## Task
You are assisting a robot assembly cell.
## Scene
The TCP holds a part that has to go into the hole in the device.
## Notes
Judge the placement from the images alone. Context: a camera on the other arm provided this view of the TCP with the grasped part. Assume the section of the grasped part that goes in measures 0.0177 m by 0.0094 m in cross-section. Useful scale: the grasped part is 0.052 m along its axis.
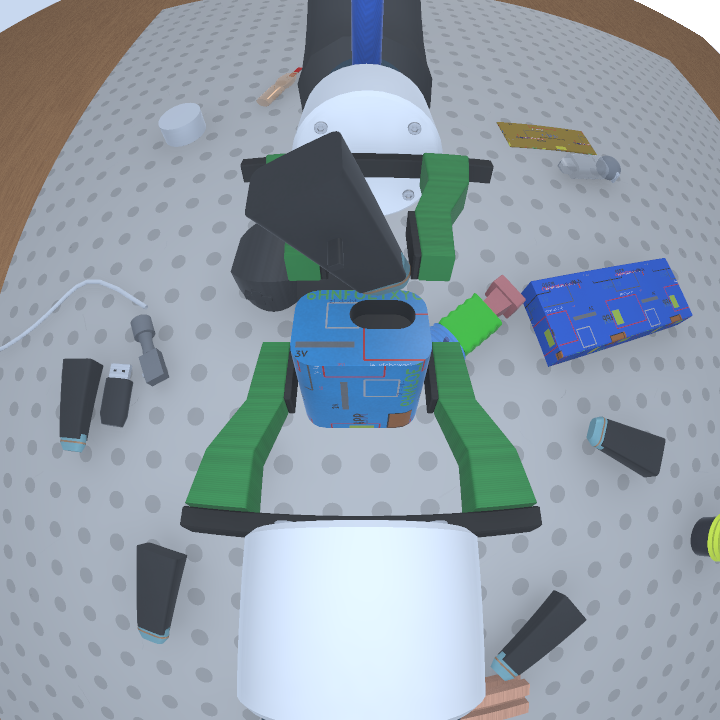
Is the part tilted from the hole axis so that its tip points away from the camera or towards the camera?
Away
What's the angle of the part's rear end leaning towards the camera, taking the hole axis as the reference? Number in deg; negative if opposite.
18
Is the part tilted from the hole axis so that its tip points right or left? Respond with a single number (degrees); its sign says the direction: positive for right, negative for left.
25
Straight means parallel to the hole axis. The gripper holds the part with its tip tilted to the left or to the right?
The tip is tilted to the right.
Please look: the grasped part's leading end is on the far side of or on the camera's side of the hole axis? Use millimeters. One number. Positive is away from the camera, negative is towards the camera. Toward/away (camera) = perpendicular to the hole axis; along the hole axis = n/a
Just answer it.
7.5
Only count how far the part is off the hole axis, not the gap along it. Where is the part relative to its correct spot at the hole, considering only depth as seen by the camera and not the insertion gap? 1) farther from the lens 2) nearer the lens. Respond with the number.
1
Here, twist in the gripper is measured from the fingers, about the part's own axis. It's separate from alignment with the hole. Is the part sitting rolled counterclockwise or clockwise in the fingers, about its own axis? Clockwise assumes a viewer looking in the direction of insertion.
Counterclockwise
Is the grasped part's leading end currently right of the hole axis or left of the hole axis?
Right
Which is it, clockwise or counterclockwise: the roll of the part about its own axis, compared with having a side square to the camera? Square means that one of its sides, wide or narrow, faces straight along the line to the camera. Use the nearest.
Clockwise
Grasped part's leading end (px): (389, 283)
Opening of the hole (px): (382, 313)
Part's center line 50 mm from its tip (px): (296, 177)
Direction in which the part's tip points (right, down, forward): [0.44, 0.29, 0.85]
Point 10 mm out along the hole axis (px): (384, 290)
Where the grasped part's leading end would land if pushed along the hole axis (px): (388, 296)
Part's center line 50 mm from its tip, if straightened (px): (399, 127)
